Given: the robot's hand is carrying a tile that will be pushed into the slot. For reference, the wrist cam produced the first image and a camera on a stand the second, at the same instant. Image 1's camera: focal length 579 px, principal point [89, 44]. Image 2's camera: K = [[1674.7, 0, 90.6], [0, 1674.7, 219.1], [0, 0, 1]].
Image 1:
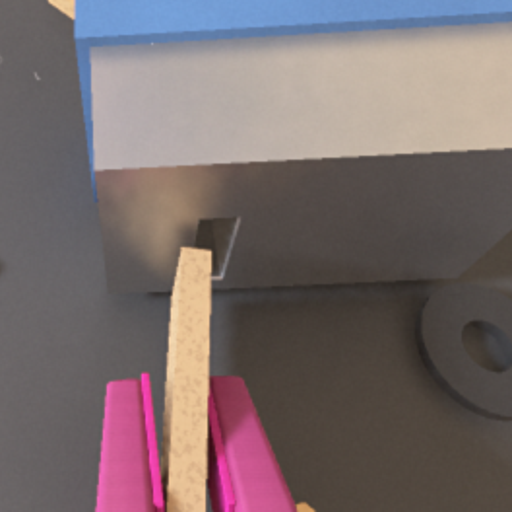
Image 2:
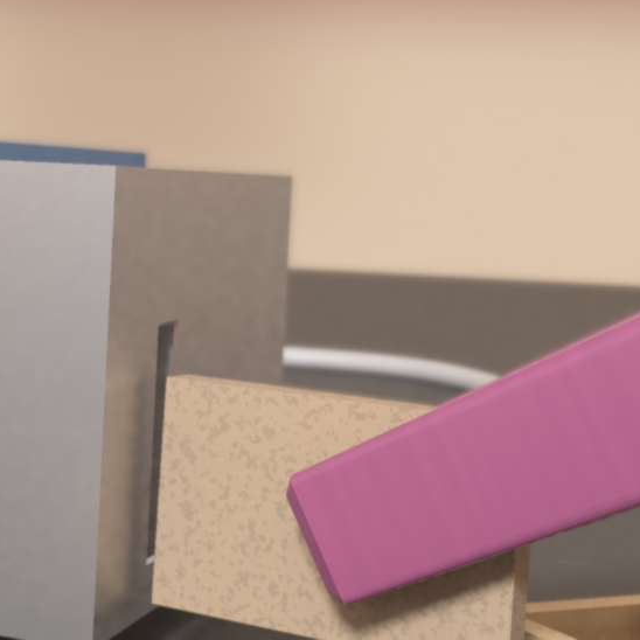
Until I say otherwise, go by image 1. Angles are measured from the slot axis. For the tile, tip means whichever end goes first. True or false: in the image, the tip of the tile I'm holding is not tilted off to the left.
True

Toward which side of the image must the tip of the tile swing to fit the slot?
Left

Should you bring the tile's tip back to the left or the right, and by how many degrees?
The left, 10.6°

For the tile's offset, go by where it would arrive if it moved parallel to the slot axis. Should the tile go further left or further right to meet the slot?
right

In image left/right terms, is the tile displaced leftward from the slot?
Yes

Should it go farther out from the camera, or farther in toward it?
Farther in toward the camera, 4.4 mm.

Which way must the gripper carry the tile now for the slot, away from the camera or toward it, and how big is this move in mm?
Toward the camera, 4.4 mm.

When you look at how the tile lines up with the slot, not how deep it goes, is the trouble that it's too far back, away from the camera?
Yes
